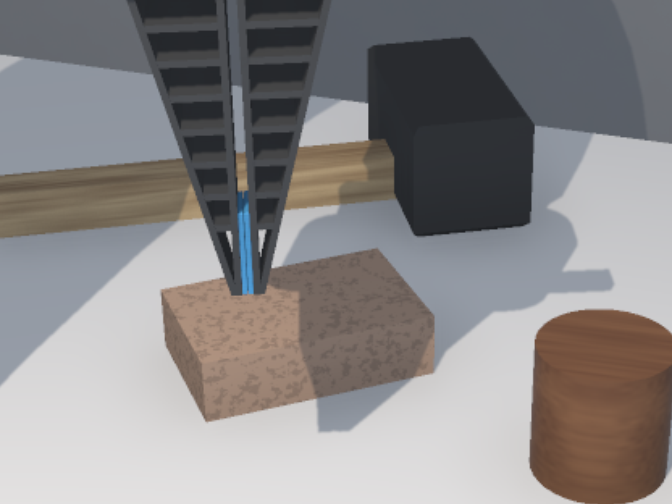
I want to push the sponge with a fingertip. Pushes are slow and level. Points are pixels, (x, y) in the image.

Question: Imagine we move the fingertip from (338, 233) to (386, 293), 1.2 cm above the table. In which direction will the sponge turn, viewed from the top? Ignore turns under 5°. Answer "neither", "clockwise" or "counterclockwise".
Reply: clockwise
